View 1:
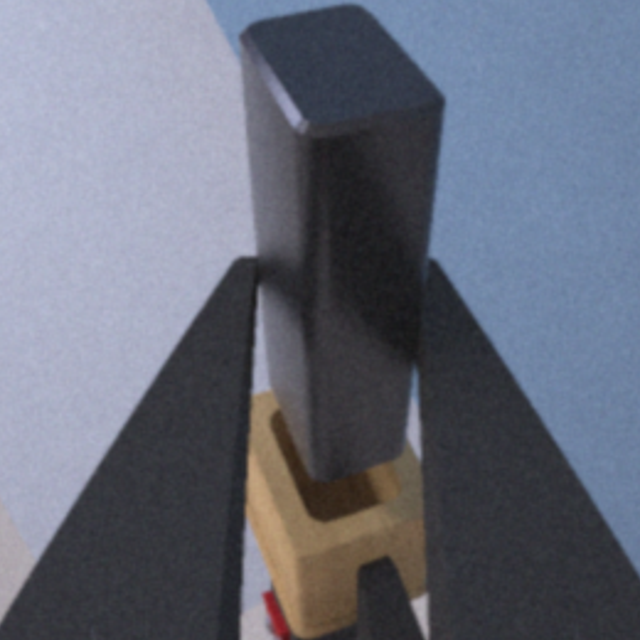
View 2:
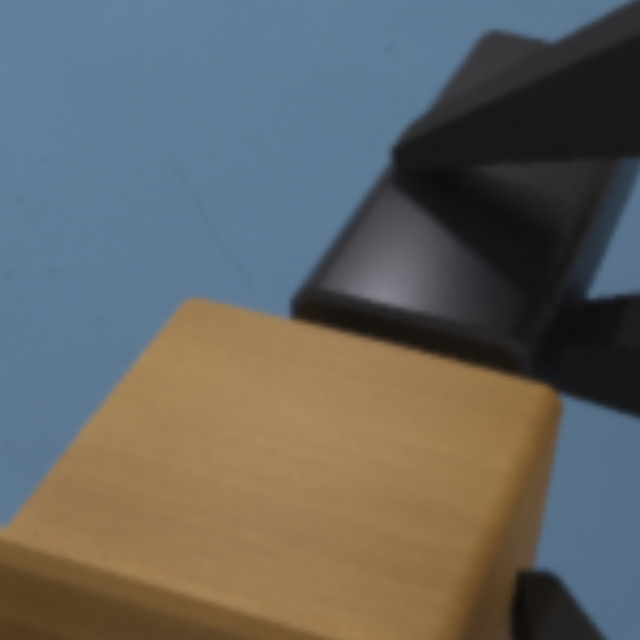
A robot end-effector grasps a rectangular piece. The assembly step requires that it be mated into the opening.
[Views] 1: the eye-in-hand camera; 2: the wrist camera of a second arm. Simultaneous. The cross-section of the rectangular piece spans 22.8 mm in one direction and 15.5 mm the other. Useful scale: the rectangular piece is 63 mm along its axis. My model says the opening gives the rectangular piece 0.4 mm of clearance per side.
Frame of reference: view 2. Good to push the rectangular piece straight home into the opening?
Yes. It's lined up and straight, so slide it straight in.

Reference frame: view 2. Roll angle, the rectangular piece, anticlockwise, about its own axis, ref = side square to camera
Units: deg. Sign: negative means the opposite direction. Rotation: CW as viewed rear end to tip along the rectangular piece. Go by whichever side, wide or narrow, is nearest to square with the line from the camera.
-19.0

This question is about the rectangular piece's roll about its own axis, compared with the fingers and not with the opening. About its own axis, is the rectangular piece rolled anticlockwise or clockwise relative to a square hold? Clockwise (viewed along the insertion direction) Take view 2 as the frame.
Anticlockwise
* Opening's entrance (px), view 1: (333,452)
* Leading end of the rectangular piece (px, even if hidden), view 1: (335,414)
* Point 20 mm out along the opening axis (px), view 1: (335,380)
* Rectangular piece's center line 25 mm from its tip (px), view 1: (335,306)
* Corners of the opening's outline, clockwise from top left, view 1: (263,412), (352,384), (408,494), (313,528)
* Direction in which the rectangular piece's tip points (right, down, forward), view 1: [-0.01, 0.63, 0.78]
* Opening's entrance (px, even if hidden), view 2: (361,456)
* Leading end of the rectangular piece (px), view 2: (402,384)
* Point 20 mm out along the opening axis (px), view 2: (433,330)
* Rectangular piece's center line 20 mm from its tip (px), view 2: (465,272)
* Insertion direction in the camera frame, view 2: [-0.39, 0.70, -0.60]
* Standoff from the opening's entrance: 11 mm
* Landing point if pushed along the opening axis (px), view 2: (360,457)
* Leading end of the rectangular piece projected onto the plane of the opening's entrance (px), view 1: (334,452)
